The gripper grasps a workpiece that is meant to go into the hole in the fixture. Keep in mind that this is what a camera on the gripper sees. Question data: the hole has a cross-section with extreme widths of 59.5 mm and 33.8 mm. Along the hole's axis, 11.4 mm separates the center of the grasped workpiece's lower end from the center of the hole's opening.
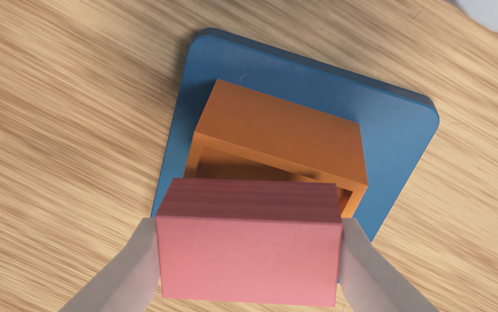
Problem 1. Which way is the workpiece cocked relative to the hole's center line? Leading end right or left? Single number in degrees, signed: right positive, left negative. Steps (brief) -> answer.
Leading end at (253, 218)
20 mm back along its center line: (249, 249)
If it were straight, that would be at (247, 256)
The difference has a component of 1.2 px right
At about 2.95 px/mm, that's 1.2 / 2.95 = 0.4 mm
Its tail end leans asin(0.4 / 20) = 1° that way, so its leading end points left
Answer: -1

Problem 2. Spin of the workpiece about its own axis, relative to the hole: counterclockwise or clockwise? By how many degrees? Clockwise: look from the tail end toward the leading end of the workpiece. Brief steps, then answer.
Across its leading end, its midline runs from (178, 215) to (330, 221)
Matched to the hole, that would run from (180, 196) to (325, 240)
So it's rolled about 17° counterclockwise
Answer: 17° counterclockwise

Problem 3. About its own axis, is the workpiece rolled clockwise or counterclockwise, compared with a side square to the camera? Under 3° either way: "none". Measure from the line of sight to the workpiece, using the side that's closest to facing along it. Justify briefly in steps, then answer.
Across its leading end, its midline runs from (178, 215) to (330, 221)
Square to the camera, that would run from (178, 207) to (329, 229)
So it's rolled about 7° counterclockwise
Answer: Counterclockwise

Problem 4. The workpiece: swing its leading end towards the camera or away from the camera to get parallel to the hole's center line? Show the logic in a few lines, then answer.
Leading end at (253, 218)
20 mm back along its center line: (249, 249)
If it were straight, that would be at (247, 256)
The difference has a component of 6.2 px towards the camera
At about 2.18 px/mm, that's 6.2 / 2.18 = 2.8 mm
Its tail end leans asin(2.8 / 20) = 8° that way, so its leading end points away from the camera
Answer: Towards
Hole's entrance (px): (265, 202)
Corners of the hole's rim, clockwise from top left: (202, 144), (353, 191), (321, 253), (184, 211)
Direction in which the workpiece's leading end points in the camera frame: [0.08, -0.41, 0.91]
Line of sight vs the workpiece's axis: 32°
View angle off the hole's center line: 38°
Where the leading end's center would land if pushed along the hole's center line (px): (256, 200)
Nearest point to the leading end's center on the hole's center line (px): (262, 220)
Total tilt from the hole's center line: 8°
